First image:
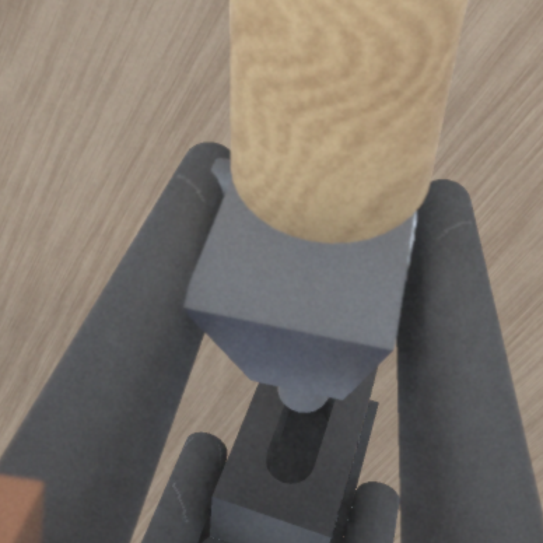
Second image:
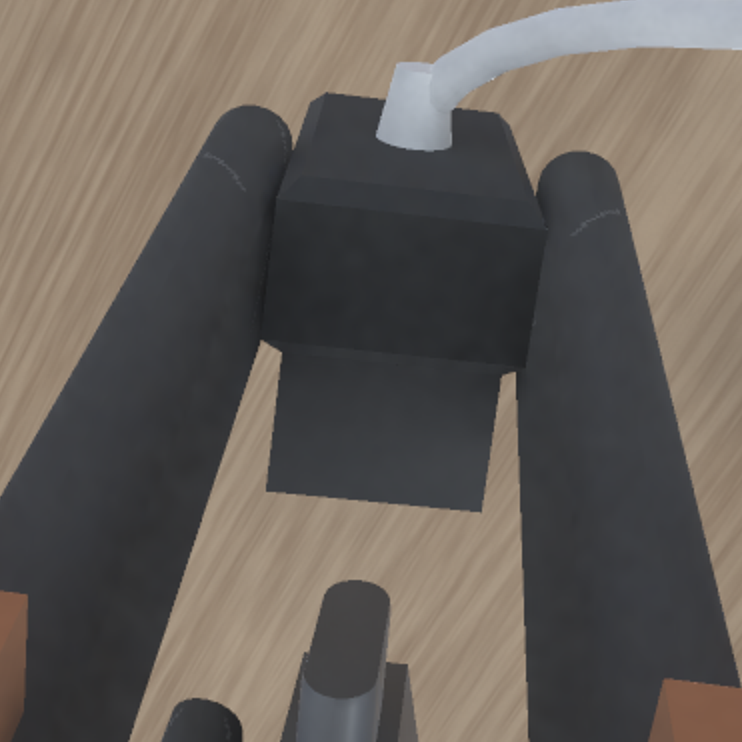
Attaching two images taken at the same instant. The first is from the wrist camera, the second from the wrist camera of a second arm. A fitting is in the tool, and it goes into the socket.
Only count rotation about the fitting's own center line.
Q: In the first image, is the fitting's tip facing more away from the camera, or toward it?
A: Away
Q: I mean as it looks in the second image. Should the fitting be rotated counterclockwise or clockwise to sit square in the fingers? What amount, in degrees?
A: Clockwise, 5°
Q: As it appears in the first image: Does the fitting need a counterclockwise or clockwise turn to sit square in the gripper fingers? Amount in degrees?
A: Counterclockwise, 5°
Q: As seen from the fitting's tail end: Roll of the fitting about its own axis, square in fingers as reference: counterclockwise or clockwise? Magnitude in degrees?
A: Clockwise, 5°
